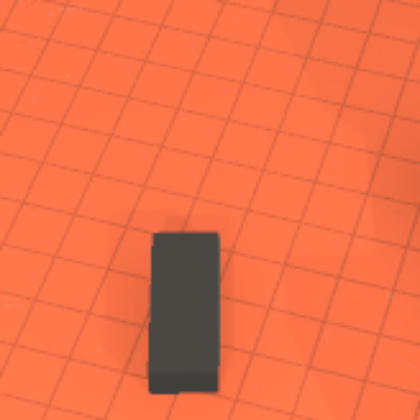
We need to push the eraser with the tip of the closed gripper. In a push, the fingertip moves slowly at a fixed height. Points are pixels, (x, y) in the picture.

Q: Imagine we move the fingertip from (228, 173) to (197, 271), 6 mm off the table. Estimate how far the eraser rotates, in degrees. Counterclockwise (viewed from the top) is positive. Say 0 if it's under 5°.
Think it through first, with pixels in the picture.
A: In the picture, it goes mostly down.
The center of mass is at (185, 311).
The push's line passes through the center of mass.
Pushing down, through the center of mass, slides it with almost no turn.
Answer: 0
